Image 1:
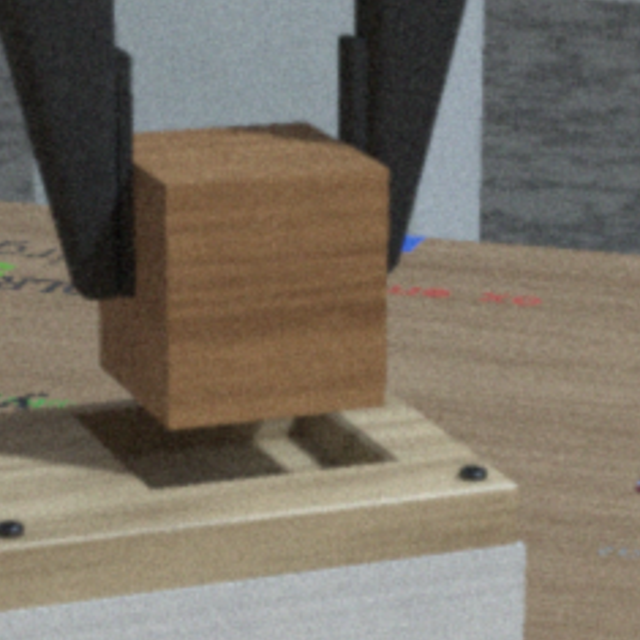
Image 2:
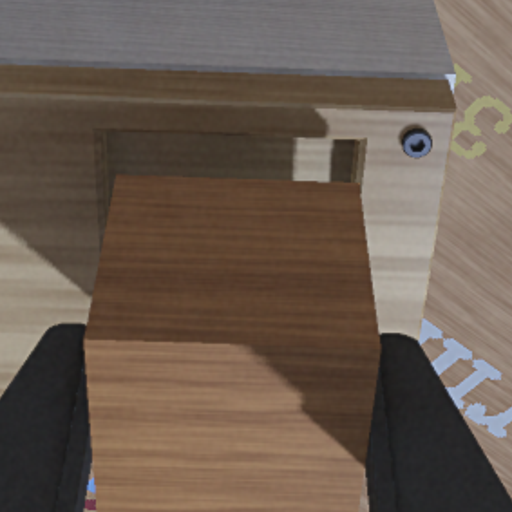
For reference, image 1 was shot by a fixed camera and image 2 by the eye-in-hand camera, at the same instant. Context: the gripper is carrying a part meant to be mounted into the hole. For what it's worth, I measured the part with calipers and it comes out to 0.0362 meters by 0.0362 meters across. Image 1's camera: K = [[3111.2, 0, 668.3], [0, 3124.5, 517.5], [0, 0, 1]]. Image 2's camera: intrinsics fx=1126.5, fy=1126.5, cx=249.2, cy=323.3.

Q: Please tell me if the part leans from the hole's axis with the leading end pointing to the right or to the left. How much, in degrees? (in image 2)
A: 0 degrees
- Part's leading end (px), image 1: [240, 386]
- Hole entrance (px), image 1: [233, 437]
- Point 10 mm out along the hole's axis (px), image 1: [232, 378]
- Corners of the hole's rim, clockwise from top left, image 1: [77, 414], [305, 391], [393, 460], [153, 487]
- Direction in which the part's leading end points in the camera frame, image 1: [-0.04, 0.94, 0.33]
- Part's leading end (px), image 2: [234, 277]
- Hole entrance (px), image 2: [227, 246]
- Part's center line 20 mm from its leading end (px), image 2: [232, 358]
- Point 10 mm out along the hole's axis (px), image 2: [225, 282]
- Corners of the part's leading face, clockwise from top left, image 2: [116, 174], [359, 182], [339, 367], [124, 360]
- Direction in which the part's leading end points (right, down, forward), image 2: [0.01, -0.62, 0.78]
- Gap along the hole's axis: 0.85 cm
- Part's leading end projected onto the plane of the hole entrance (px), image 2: [235, 246]
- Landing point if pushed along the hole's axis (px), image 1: [241, 436]
